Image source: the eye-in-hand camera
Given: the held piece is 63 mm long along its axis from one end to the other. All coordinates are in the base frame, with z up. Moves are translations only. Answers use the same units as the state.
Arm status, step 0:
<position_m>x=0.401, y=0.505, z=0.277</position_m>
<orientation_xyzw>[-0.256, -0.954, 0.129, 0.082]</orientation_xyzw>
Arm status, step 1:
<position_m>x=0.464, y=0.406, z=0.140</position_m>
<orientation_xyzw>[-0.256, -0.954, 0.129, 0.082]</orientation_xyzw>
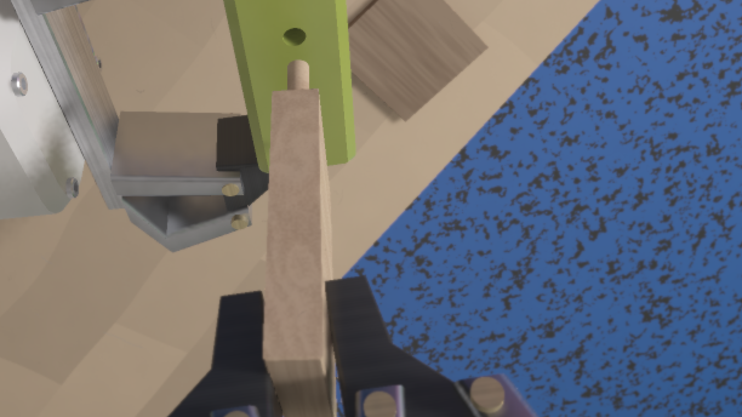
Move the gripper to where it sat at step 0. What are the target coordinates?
x=0.401, y=0.505, z=0.277
